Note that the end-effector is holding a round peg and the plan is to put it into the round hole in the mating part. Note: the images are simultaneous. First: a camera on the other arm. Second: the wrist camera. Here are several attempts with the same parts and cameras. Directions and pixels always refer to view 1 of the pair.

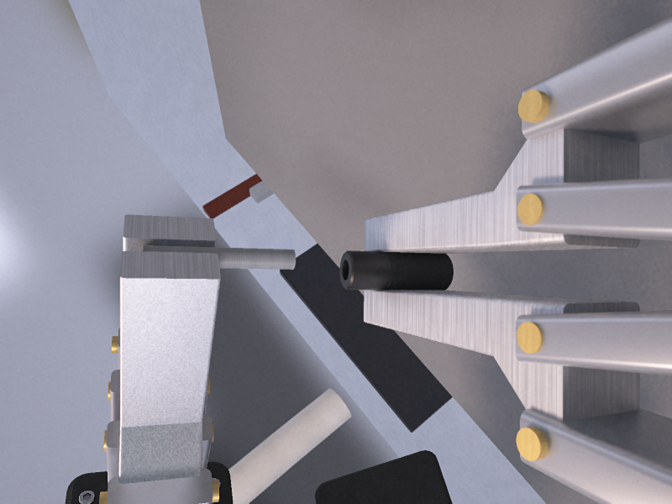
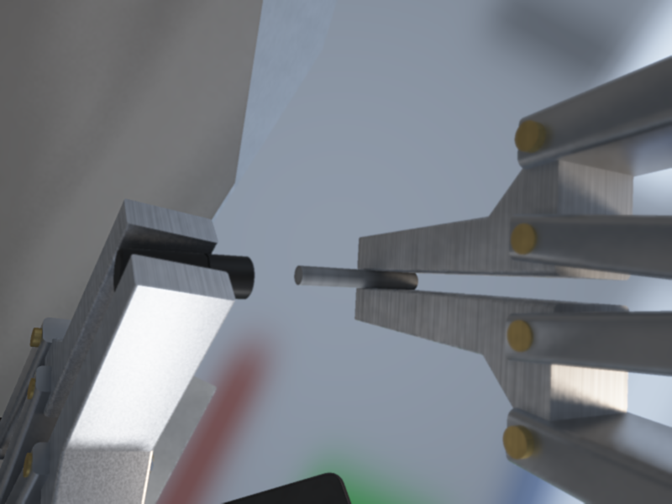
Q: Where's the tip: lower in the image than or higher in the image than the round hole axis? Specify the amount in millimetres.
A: higher, 2 mm
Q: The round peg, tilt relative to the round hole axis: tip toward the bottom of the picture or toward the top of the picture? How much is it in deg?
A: 0.0°
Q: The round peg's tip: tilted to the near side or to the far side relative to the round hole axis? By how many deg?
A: 0.0°
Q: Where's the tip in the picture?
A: (293, 259)

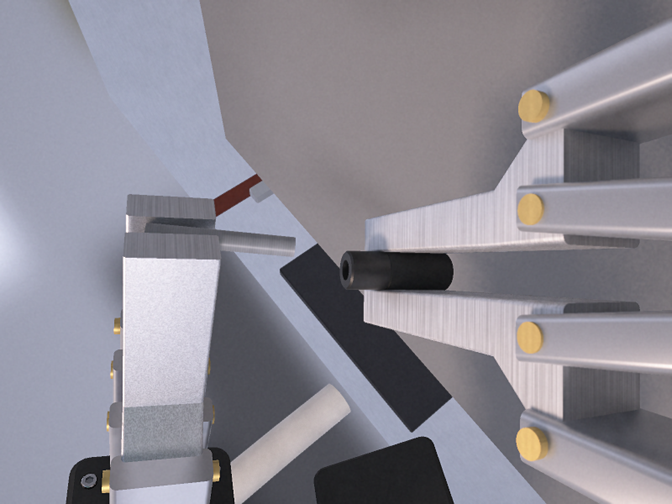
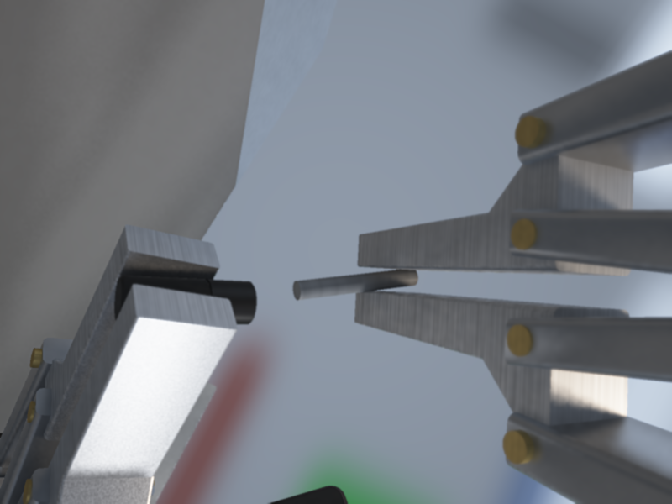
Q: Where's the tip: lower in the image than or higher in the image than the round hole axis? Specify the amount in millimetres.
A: higher, 5 mm
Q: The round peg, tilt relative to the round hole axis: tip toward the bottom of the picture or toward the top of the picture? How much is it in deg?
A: down, 3.9°
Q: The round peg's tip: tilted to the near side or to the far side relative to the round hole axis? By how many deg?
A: near side, 7.6°
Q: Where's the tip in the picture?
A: (294, 247)

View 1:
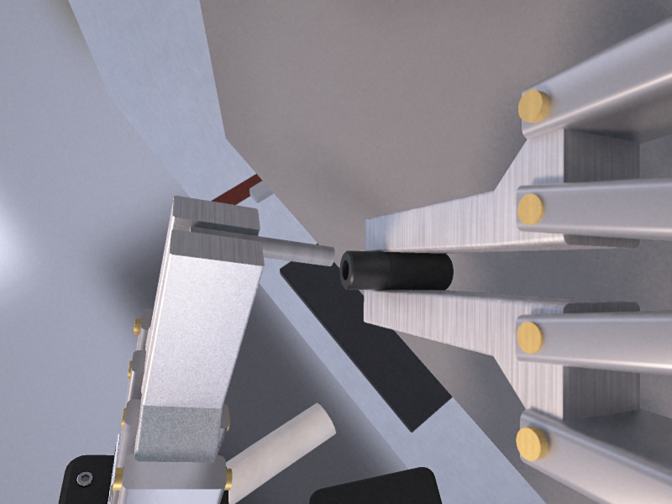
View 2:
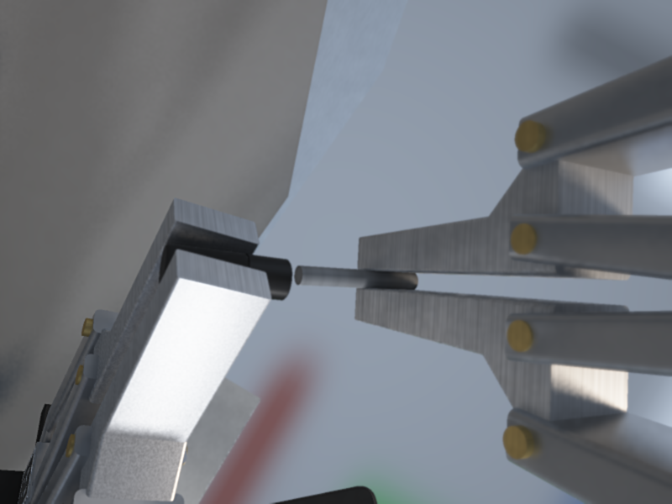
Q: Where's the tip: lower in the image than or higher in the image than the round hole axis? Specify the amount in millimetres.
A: higher, 3 mm
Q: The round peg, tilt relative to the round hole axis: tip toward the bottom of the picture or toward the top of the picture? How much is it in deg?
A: down, 6.2°
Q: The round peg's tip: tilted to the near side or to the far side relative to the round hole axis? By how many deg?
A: far side, 0.5°
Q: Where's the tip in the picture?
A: (331, 256)

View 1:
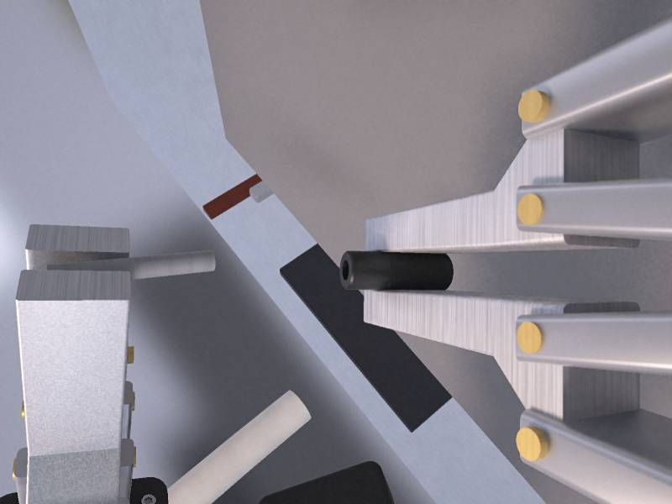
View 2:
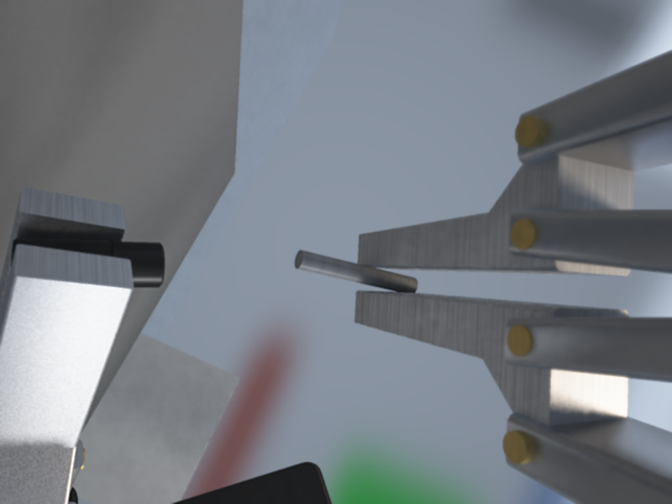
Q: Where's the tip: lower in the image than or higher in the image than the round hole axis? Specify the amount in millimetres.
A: higher, 1 mm
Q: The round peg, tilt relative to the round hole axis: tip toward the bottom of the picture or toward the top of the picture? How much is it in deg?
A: up, 6.7°
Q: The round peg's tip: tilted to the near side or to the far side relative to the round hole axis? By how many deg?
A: far side, 9.0°
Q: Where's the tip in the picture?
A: (212, 260)

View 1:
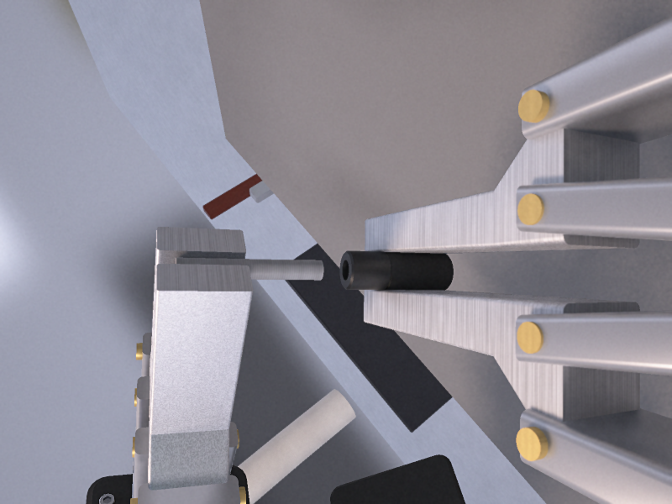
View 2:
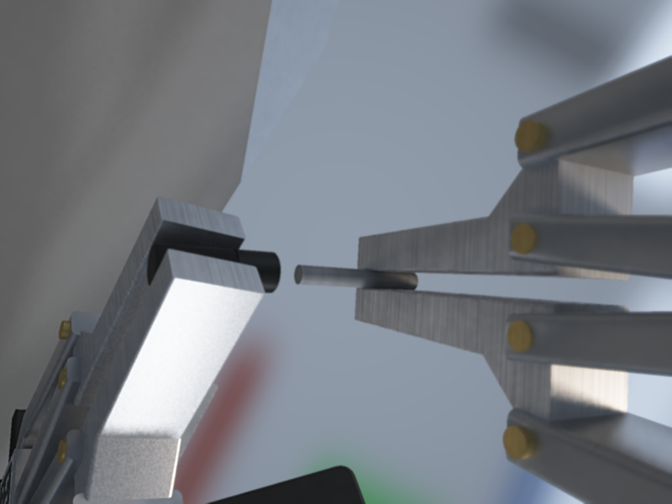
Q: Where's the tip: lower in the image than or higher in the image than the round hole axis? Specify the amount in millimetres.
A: 0 mm
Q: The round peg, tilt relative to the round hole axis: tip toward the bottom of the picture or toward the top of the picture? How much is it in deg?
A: up, 0.2°
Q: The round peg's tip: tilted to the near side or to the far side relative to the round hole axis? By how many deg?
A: far side, 0.1°
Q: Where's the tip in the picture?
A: (320, 270)

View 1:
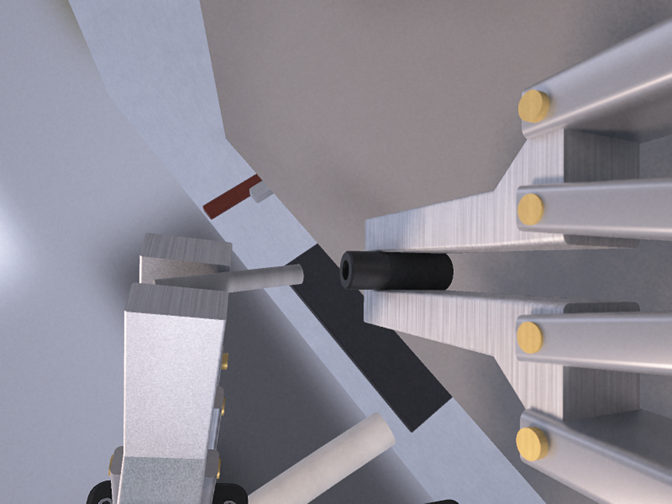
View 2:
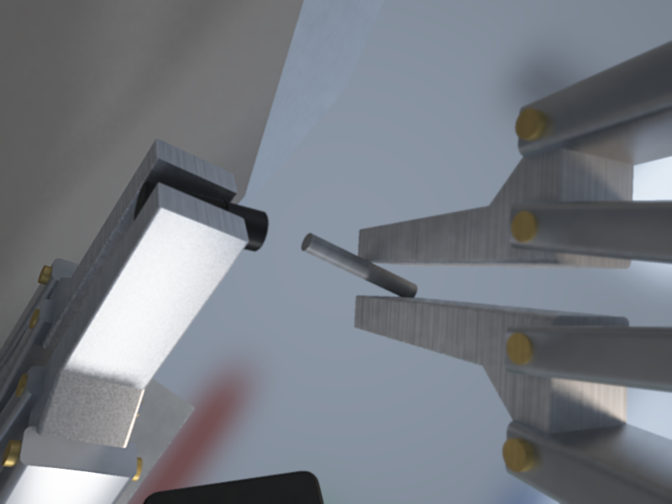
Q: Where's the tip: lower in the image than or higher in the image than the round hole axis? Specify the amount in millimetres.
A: lower, 1 mm
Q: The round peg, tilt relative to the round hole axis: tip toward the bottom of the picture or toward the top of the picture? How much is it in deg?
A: up, 6.7°
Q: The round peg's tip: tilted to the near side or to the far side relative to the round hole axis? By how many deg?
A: far side, 8.3°
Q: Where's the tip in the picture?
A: (299, 274)
